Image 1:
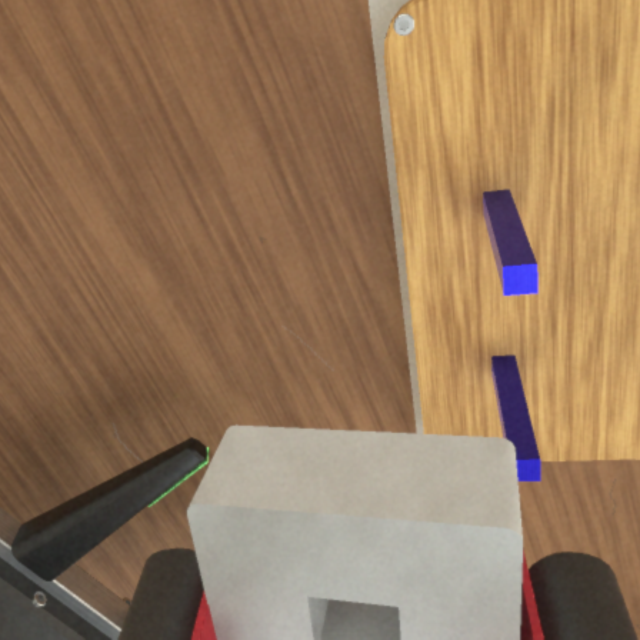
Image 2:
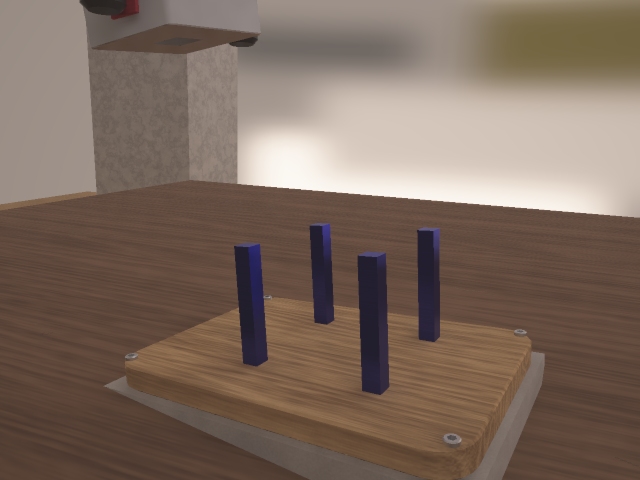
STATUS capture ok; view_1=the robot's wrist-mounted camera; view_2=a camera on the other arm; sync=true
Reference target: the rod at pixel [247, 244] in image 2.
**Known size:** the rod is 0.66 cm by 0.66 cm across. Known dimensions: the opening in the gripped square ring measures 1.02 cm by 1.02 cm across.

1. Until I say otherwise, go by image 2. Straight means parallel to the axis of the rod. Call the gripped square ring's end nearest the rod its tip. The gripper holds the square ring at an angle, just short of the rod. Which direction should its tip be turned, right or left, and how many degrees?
Left, 4 degrees
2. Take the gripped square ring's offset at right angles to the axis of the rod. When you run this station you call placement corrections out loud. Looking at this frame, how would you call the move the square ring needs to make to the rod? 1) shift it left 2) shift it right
2
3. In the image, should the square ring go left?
No
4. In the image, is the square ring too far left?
Yes
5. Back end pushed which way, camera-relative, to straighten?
Away from the camera.
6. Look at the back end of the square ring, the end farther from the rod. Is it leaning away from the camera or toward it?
Toward it
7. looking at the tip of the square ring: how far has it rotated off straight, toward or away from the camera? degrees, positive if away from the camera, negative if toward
+2°
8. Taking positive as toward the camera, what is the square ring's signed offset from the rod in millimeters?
+22.0 mm
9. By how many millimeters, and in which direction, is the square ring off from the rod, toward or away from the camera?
22.0 mm toward the camera
